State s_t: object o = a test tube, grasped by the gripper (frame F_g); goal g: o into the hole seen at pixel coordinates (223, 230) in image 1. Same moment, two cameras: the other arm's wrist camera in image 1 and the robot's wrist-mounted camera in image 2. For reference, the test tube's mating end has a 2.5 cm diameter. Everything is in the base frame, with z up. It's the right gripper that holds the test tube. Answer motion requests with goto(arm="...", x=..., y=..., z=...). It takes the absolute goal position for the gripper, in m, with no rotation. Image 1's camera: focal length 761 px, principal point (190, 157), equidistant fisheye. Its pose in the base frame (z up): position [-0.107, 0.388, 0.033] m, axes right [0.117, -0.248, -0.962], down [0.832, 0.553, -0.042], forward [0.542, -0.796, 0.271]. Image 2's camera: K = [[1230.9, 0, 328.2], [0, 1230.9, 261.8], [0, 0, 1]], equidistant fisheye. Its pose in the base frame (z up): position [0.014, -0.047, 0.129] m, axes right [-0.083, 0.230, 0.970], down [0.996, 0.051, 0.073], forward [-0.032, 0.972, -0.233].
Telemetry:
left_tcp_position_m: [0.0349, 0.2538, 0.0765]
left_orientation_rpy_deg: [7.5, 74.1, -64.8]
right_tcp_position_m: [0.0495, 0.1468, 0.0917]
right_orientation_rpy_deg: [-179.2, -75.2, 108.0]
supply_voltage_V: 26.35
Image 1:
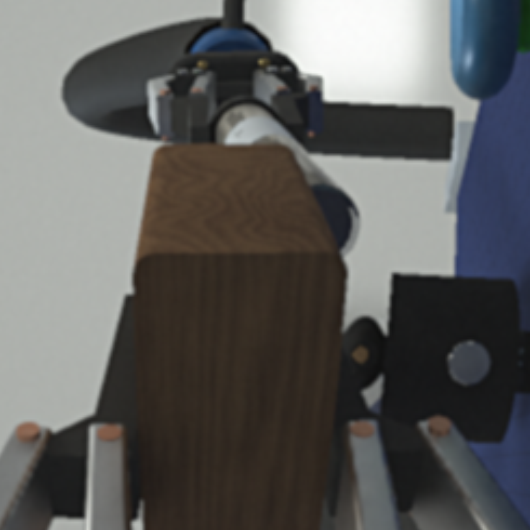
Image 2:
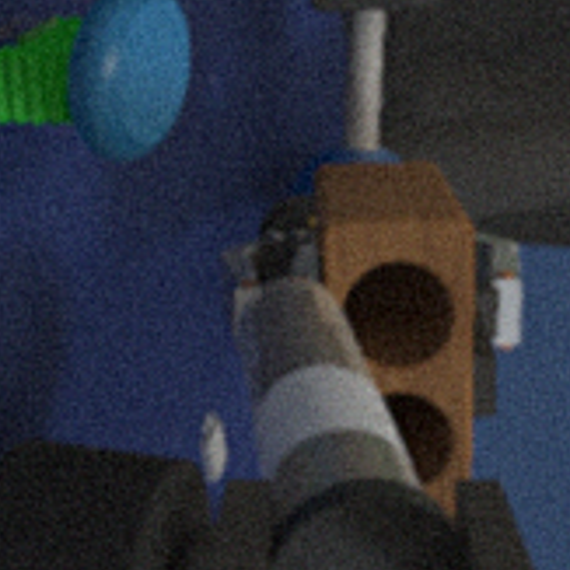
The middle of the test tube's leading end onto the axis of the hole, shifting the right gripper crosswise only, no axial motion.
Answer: goto(arm="right", x=0.0456, y=0.1527, z=0.1159)
